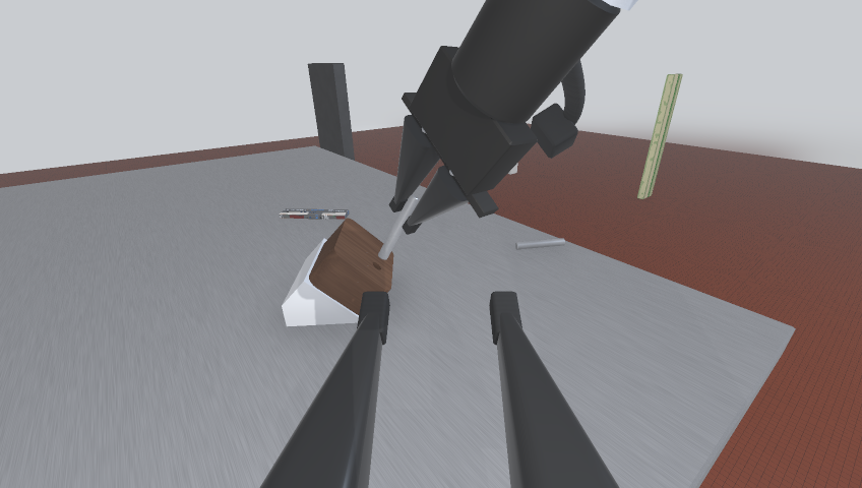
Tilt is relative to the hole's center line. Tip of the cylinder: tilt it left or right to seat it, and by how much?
Left by 14°
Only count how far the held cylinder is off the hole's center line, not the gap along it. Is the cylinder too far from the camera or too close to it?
Too close to the camera, by 3.9 mm.
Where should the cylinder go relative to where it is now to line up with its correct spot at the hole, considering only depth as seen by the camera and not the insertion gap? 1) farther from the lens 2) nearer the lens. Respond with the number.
1
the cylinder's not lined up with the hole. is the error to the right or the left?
to the left
